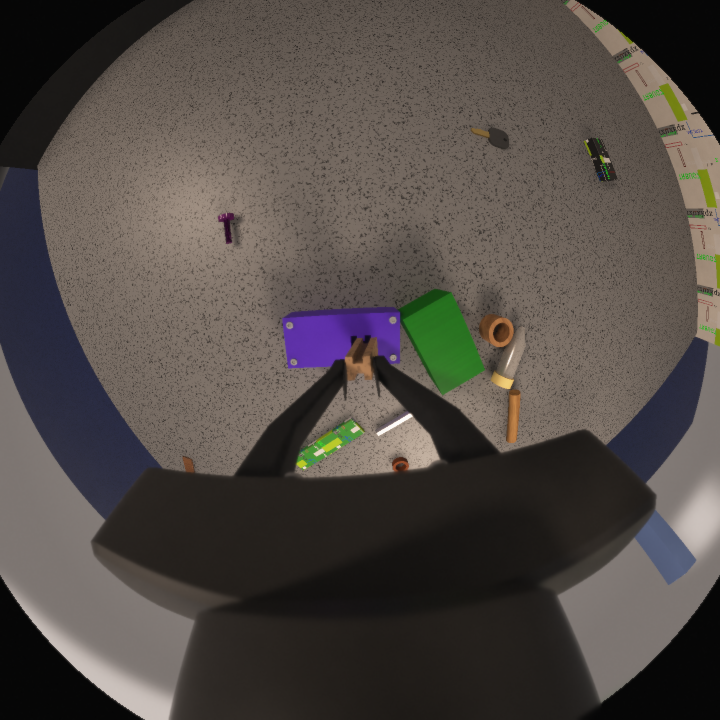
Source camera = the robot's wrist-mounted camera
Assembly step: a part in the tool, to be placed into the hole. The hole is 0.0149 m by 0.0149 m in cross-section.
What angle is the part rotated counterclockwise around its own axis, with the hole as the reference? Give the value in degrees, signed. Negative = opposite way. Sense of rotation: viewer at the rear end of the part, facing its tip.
3
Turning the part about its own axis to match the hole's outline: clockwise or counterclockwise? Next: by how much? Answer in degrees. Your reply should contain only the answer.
3° clockwise
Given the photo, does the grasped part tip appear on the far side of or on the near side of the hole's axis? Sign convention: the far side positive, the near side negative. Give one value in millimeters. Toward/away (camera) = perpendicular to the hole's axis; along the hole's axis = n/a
1
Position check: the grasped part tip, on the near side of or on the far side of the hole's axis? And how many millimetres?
1 mm to the far side
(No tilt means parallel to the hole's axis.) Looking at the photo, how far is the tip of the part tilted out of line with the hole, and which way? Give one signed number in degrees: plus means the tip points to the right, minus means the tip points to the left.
10°
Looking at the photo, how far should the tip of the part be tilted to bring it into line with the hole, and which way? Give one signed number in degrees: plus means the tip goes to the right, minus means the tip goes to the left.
-10°
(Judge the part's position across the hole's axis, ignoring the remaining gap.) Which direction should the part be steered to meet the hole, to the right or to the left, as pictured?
It should be steered to the left.
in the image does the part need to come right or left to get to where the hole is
left
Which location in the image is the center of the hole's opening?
x=361, y=345
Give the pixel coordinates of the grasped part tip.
x=367, y=347
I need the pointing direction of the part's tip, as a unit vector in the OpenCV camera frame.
[0.15, -0.33, 0.93]
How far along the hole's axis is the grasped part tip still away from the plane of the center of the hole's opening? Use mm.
Hard to tell from this far: probably 0 to 16 mm. A closer look would help.
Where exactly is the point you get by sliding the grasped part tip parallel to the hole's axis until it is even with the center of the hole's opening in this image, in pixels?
x=367, y=345
